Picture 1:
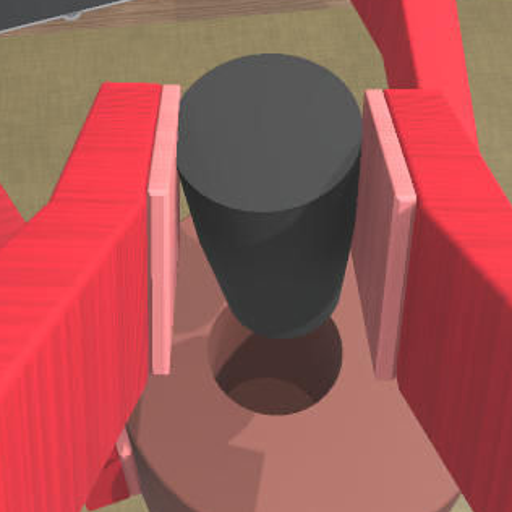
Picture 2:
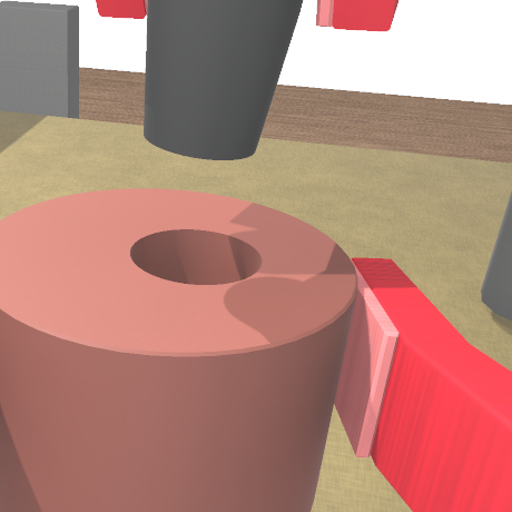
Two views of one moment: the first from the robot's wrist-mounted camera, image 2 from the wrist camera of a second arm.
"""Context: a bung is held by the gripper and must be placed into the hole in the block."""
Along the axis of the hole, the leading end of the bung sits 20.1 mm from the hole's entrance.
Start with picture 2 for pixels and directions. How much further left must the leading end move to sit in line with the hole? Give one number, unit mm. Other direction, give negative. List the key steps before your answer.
Leading end at [199, 140], hole at [195, 254]
Gap along the axis ≈ 20.1 mm
Pushed straight in, it lands at [189, 258]
Its miss has a component of 5.4 px left
Scale that way ≈ 5.97 px/mm
Offset = 5.4 / 5.97 = 0.9 mm
Final answer: -0.9
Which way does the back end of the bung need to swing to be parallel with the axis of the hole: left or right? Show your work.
Leading end at [199, 140]
20 mm back along its center line: [223, 3]
If it were straight, that would be at [210, 1]
The difference has a component of 12.6 px right
At about 7.13 px/mm, that's 12.6 / 7.13 = 1.8 mm
Its back end leans asin(1.8 / 20) = 5° that way, so its leading end points left
Final answer: Left
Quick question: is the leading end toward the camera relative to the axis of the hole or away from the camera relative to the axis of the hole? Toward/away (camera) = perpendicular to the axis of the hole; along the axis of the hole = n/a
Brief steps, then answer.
Picture 2: leading end at [199, 140], hole at [195, 254]
Picture 1: leading end at [282, 284], hole at [274, 349]
Let g be the gap along the axis, d the offset away from picture 2's camera, and s the offset to the right in picture 2
s ≈ -0.9 mm
In picture 2 it looks 17.6 mm out along the axis: 0.91 g + 0.41 d = 17.6
In picture 1 it looks 9.6 mm out along the axis: 0.39 g - 0.87 d - 0.3 s = 9.6
Solving: g = 20.1 mm, d = -1.7 mm
Final answer: Toward
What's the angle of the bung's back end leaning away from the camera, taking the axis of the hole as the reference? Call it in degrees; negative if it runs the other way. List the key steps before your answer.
Leading end at [199, 140]
20 mm back along its center line: [223, 3]
If it were straight, that would be at [210, 1]
The difference has a component of 0.3 px toward the camera
At about 0.7 px/mm, that's 0.3 / 0.7 = 0.4 mm
Its back end leans asin(0.4 / 20) = 1° that way, so its leading end points away from the camera
Final answer: -1
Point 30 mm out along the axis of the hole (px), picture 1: [282, 263]
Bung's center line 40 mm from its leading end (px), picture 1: [265, 131]
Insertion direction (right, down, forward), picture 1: [0.00, 0.58, 0.81]
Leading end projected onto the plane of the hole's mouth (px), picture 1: [277, 339]
